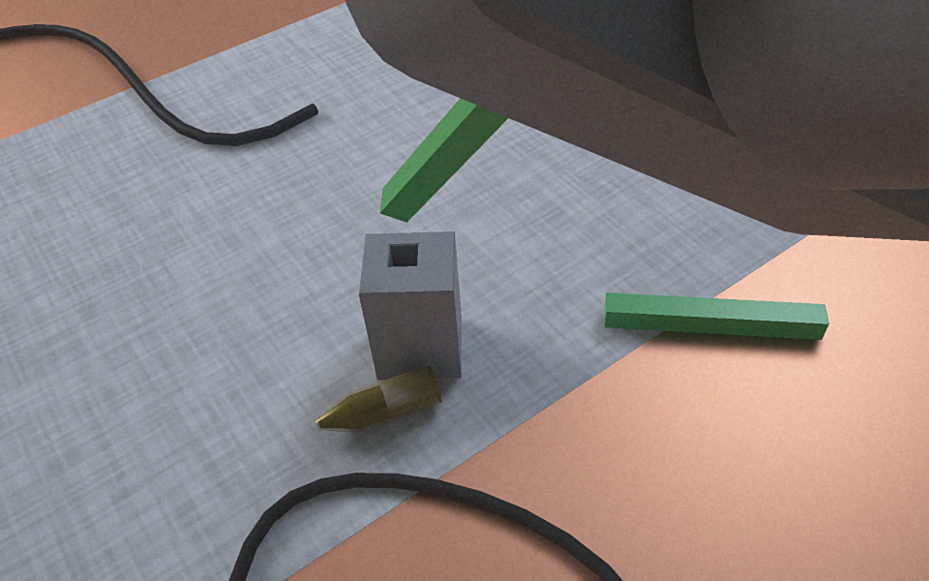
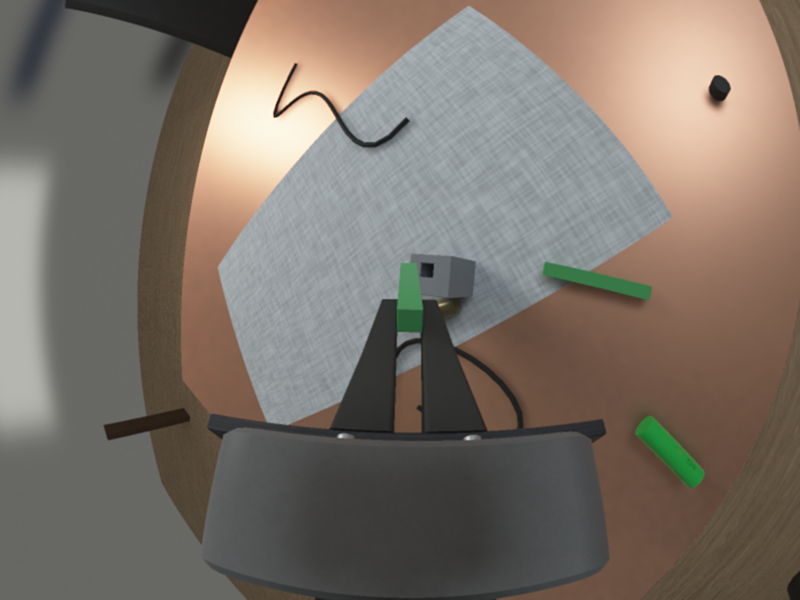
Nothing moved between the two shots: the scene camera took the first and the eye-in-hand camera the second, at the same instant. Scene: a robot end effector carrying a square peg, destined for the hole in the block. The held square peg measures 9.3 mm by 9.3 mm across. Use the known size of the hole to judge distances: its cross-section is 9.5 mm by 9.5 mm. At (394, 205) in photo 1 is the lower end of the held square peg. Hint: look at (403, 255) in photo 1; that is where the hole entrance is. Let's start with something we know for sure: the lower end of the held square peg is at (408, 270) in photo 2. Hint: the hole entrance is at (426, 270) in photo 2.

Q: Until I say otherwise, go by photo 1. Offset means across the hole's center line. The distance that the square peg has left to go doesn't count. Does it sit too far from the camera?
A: No.
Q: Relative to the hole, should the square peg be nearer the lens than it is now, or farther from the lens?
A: Farther
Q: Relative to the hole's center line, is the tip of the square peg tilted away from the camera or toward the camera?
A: away
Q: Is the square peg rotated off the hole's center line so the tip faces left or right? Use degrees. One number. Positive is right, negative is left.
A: -28.7
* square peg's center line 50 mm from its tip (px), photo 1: (473, 118)
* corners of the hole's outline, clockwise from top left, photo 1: (389, 245), (418, 244), (417, 265), (388, 266)
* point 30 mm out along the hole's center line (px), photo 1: (393, 187)
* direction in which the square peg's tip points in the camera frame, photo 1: [-0.48, 0.38, 0.79]
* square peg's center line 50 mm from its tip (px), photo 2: (409, 296)
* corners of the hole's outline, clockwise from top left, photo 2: (421, 262), (433, 263), (432, 278), (420, 277)
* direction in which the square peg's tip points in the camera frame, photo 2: [0.02, -0.32, 0.95]
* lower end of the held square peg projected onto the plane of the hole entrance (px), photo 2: (426, 271)
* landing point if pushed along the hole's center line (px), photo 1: (402, 257)
